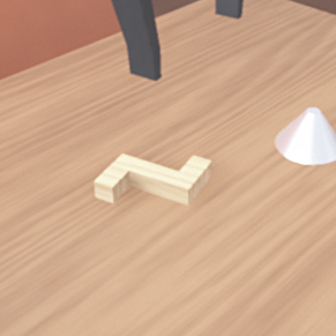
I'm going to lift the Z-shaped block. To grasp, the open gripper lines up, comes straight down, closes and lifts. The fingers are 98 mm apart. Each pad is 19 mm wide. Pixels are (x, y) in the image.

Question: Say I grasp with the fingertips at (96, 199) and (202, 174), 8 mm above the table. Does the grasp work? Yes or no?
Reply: No
